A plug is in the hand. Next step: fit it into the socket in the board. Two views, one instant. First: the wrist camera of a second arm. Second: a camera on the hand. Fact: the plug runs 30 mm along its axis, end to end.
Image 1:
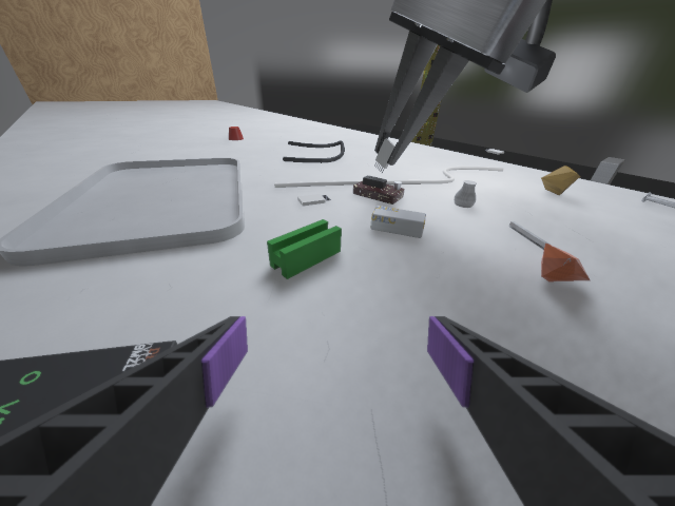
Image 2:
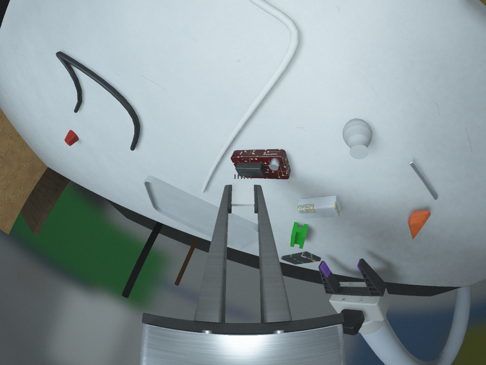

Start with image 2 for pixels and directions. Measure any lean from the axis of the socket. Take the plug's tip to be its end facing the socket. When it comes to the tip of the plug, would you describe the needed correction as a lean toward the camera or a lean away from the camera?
Toward
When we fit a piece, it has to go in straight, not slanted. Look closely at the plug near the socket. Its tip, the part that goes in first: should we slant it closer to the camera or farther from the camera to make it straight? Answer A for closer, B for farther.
A
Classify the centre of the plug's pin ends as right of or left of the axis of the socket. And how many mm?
left, 4 mm
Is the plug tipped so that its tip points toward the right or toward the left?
Its tip points toward the left.
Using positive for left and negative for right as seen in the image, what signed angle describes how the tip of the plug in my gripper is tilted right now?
17°
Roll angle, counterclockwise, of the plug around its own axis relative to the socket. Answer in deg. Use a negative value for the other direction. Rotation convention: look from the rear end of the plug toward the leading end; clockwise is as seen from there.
-20
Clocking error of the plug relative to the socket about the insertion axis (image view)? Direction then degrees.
CW 20 deg
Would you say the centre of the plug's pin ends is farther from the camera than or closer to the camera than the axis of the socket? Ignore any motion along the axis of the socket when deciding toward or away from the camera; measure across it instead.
closer
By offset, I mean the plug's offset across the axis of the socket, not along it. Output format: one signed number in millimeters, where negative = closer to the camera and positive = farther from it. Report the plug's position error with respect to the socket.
-5
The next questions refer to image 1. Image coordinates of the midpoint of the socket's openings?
[374, 178]
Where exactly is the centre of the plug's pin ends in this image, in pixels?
[378, 169]
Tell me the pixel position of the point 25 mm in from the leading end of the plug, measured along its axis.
[389, 147]
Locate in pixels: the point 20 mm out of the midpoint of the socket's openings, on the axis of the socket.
[377, 158]
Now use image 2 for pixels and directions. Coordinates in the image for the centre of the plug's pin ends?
[242, 174]
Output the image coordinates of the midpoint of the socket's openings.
[249, 172]
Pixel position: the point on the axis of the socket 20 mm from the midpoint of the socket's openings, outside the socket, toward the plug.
[241, 192]
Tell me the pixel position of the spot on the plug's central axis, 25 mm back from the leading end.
[242, 199]
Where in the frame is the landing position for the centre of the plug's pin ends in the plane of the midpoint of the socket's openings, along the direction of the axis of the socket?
[245, 167]
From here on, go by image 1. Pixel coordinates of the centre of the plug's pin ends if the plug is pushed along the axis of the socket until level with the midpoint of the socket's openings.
[377, 176]
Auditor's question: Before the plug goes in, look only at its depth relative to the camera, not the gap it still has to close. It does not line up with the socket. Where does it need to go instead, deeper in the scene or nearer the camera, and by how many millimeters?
Nearer the camera, 6 mm
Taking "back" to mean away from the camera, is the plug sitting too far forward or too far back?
too far back
